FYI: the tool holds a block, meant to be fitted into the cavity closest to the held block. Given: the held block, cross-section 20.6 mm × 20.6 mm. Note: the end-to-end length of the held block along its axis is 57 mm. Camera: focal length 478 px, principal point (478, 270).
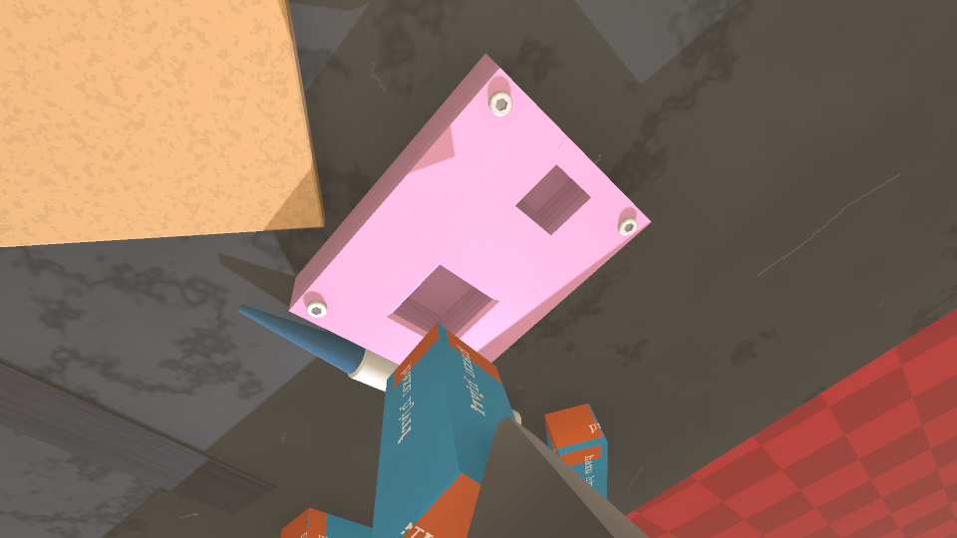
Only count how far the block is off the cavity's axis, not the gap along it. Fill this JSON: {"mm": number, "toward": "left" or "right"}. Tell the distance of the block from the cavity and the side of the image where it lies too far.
{"mm": 4, "toward": "left"}

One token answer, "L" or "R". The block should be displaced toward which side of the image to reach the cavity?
R

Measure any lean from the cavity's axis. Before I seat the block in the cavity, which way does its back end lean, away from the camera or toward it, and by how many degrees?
Toward the camera, by 19.4 degrees.

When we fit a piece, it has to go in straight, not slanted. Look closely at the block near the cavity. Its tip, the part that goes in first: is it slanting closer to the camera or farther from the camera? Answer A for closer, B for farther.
B

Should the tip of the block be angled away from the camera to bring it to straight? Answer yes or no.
no

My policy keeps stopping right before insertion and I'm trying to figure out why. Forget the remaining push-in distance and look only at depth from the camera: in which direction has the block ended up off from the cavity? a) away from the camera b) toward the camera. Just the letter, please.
a

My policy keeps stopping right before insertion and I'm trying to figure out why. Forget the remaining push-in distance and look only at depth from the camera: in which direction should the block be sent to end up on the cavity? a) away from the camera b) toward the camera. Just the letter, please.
b

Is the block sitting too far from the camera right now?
Yes
